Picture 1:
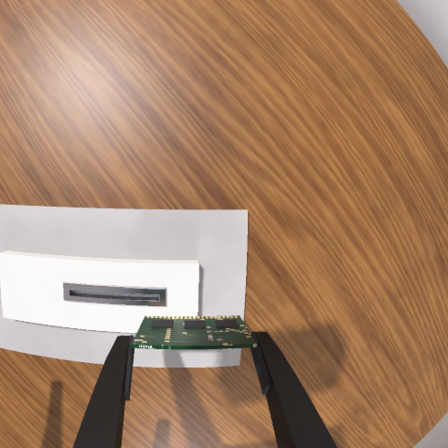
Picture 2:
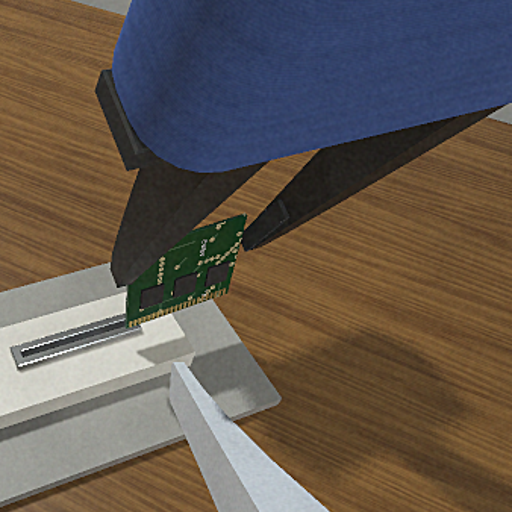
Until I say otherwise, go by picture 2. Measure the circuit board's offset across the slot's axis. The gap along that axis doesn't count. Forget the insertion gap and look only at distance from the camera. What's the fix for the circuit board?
Move it toward the camera.

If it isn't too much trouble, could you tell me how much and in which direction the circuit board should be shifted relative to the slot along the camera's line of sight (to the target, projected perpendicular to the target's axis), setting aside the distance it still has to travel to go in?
15.8 mm toward the camera

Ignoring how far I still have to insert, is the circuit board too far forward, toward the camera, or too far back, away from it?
It's too far back.

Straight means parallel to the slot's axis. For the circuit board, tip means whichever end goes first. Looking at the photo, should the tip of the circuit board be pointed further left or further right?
It should be pointed further left.

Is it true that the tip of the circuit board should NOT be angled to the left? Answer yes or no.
no

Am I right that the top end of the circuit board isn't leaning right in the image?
Yes

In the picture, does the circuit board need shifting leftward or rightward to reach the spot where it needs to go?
It needs shifting leftward.

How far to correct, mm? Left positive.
37.5 mm

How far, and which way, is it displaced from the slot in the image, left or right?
37.5 mm right

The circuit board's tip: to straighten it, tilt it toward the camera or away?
Away, by 2.1°.

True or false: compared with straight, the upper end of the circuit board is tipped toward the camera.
False
